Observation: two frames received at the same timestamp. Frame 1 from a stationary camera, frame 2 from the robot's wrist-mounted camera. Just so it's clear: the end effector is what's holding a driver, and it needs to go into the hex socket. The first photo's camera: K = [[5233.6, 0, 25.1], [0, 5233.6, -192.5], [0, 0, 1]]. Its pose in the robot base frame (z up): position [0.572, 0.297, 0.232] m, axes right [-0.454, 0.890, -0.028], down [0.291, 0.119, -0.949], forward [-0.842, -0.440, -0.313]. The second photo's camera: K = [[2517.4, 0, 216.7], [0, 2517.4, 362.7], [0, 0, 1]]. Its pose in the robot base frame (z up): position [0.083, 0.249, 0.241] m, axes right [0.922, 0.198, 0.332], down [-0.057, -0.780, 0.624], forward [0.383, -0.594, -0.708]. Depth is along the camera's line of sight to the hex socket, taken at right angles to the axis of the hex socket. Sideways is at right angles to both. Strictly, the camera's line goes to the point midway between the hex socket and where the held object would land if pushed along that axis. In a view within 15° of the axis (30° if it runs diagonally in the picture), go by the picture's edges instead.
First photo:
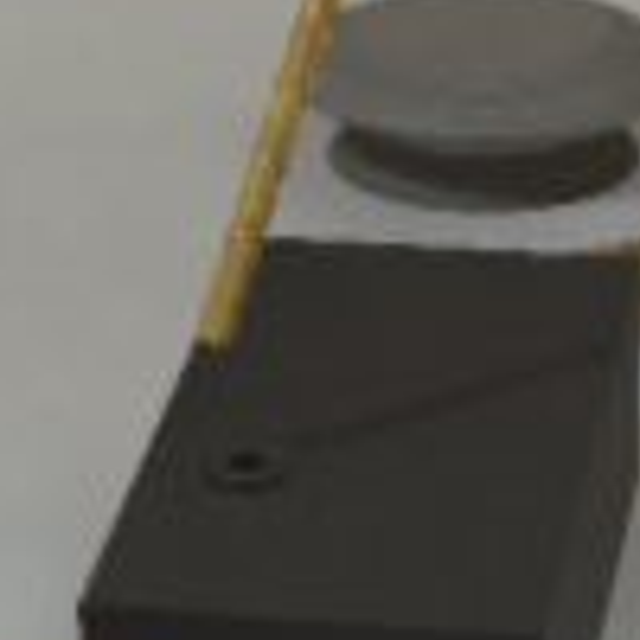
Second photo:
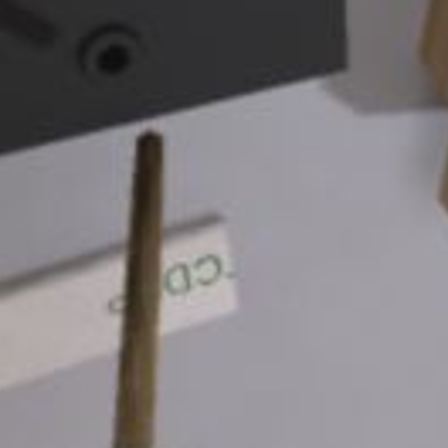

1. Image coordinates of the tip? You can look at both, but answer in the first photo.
(211, 341)
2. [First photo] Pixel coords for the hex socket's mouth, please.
(244, 463)
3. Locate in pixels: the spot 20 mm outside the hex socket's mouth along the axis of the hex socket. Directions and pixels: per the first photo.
(241, 260)
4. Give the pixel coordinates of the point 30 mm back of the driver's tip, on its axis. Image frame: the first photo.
(313, 27)
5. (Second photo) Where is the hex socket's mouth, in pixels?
(113, 59)
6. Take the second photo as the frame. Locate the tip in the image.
(150, 143)
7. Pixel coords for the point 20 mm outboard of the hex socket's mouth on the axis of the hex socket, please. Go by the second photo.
(173, 164)
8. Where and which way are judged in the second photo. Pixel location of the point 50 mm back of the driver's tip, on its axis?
(138, 352)
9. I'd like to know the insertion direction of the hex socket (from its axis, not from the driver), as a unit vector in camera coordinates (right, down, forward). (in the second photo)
[-0.33, -0.62, 0.71]
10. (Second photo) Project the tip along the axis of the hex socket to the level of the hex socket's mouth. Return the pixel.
(116, 81)
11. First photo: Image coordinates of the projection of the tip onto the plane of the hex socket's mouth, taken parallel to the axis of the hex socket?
(213, 461)
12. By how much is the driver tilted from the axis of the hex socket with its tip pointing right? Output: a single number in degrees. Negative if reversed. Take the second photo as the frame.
11
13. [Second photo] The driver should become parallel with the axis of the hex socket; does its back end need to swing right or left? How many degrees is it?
right, 11°
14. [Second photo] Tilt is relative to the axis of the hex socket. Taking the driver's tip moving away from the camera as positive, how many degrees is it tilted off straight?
22°
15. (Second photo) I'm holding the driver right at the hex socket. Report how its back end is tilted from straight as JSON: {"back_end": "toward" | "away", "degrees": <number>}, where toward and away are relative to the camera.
{"back_end": "toward", "degrees": 22}
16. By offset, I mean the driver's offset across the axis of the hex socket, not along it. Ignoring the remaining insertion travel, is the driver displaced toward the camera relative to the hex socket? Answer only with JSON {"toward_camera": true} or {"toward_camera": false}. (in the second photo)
{"toward_camera": false}
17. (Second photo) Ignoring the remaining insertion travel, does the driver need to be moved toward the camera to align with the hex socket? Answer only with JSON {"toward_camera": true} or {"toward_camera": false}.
{"toward_camera": true}
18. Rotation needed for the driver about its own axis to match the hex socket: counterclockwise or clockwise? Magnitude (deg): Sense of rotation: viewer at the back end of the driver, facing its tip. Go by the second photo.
Unclear from this view: somewhere between 16° clockwise and 16° counterclockwise. I'd look again from closer, or from another side.
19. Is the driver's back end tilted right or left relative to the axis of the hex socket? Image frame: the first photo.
right
